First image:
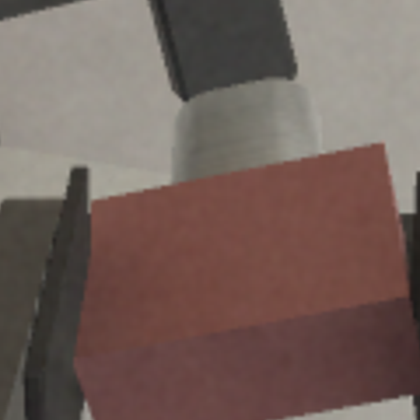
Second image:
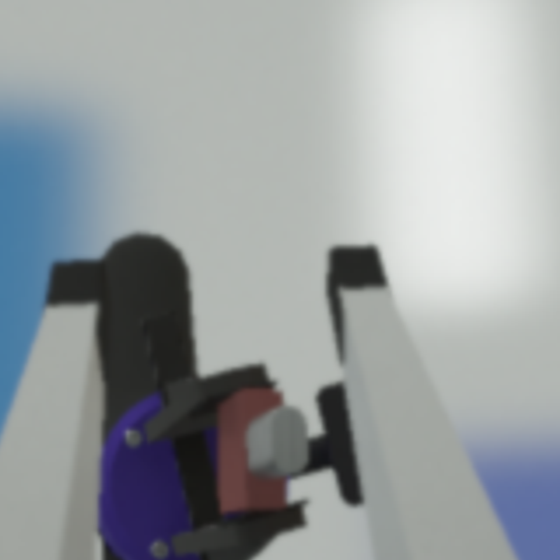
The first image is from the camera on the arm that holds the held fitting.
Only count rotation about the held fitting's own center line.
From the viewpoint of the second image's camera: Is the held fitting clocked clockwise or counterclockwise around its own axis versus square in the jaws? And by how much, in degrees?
Clockwise, 13°
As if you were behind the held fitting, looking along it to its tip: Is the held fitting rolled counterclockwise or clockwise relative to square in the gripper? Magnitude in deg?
Counterclockwise, 13°
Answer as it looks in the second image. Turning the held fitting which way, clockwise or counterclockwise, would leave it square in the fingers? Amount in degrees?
Counterclockwise, 13°
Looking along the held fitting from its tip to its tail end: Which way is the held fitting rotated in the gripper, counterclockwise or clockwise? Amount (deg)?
Clockwise, 13°
